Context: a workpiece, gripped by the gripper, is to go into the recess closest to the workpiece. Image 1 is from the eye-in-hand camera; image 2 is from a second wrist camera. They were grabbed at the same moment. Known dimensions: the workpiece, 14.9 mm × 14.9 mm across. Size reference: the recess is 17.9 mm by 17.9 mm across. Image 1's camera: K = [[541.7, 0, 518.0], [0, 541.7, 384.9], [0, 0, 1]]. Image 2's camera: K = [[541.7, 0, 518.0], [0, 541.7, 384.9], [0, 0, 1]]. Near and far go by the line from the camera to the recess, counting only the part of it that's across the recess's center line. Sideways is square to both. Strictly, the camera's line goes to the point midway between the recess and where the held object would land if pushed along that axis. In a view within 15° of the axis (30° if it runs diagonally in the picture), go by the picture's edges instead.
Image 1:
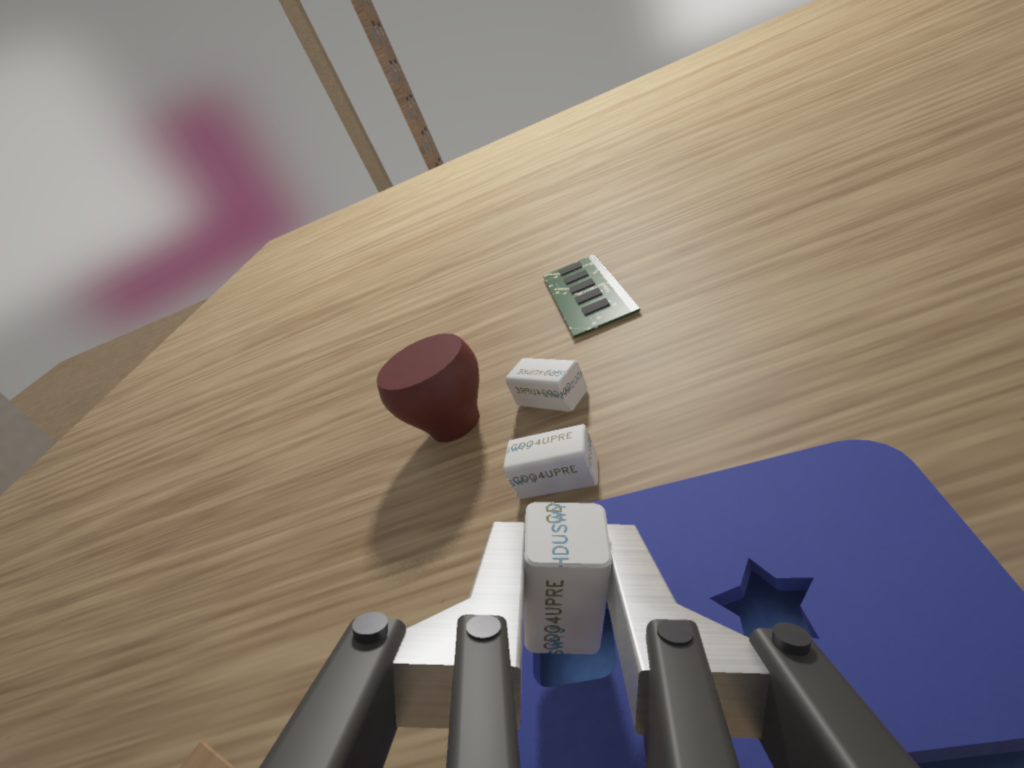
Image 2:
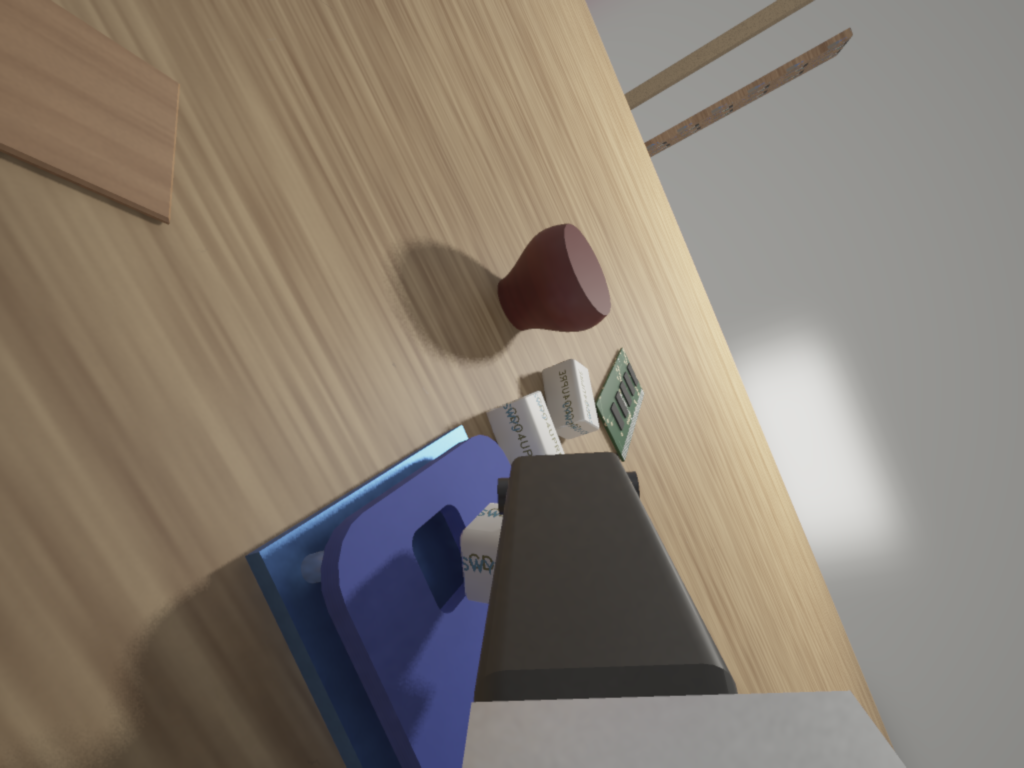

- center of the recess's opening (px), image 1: (572, 639)
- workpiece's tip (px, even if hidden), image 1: (561, 620)
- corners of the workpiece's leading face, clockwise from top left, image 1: (527, 590), (592, 591), (598, 653), (526, 651)
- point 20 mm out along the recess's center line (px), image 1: (540, 584)
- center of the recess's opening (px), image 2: (449, 556)
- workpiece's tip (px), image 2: (478, 549)
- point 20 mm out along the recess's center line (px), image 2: (531, 536)
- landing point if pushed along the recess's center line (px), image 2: (449, 556)
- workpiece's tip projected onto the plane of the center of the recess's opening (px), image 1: (572, 639)

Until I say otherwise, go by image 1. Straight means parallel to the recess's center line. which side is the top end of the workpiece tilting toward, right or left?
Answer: right

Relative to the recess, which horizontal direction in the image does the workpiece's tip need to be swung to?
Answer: Right

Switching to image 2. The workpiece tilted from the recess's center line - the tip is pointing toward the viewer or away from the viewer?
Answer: toward

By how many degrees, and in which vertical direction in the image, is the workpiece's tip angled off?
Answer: 19° up
